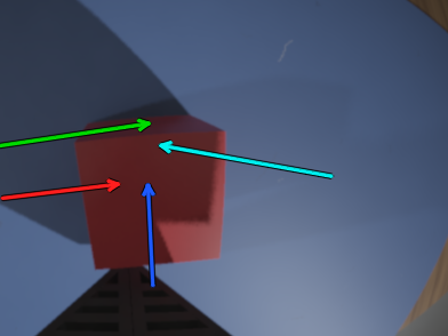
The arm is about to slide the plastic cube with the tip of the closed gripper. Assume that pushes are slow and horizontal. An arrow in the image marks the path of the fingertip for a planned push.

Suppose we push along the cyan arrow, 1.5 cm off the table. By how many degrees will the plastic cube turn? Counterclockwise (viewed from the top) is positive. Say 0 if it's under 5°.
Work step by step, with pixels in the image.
The push goes from [331, 176] to [160, 145].
In the image, it goes mostly left.
The center of mass is at [148, 182].
The push's line passes above the center of mass.
Pushing left, above the center of mass, turns it counterclockwise.
Answer: 25
